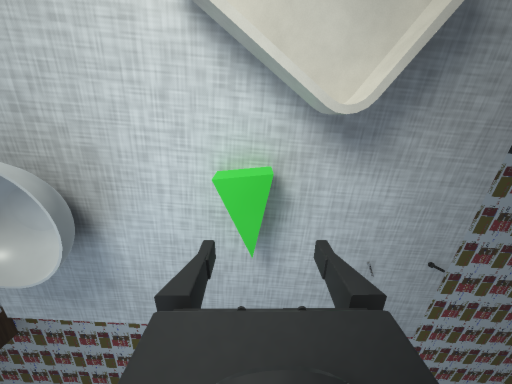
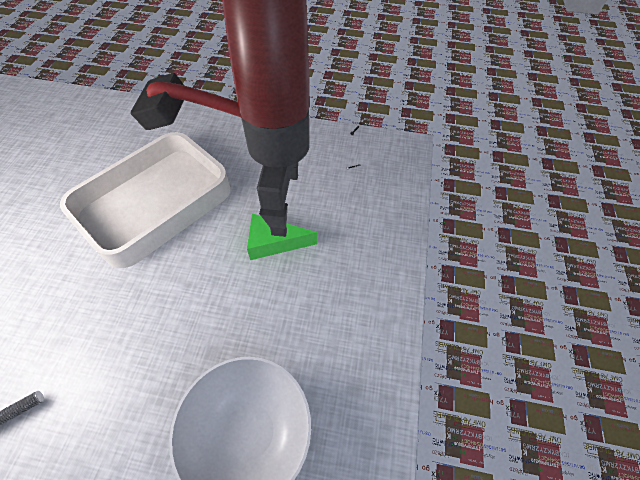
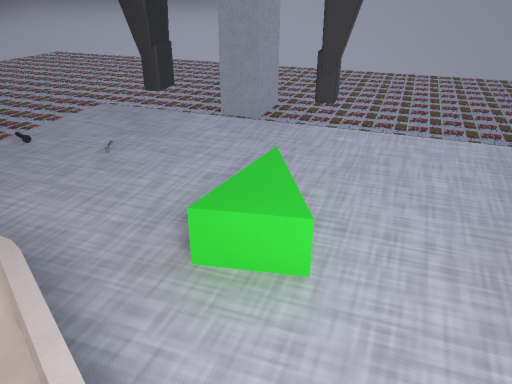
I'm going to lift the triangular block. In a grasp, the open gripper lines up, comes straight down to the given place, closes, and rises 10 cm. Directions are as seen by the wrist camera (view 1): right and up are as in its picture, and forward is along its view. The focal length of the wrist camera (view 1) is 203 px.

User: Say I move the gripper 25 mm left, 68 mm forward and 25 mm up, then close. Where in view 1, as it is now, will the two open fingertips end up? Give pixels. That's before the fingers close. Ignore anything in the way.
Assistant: [206, 213] and [278, 213]

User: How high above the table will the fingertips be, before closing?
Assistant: 8 mm

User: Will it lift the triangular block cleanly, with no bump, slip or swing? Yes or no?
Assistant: Yes

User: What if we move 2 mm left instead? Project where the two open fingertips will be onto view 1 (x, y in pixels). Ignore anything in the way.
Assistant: [213, 249] and [312, 249]

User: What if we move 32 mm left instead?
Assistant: [179, 249] and [278, 249]

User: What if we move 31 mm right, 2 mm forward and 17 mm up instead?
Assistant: [250, 229] and [348, 229]

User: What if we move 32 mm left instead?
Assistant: [180, 249] and [279, 249]

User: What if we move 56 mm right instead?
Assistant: [278, 249] and [377, 249]

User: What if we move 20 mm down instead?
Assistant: [215, 272] and [314, 271]

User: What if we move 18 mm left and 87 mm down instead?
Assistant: [195, 346] and [294, 345]

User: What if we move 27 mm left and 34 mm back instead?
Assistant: [169, 262] and [291, 262]
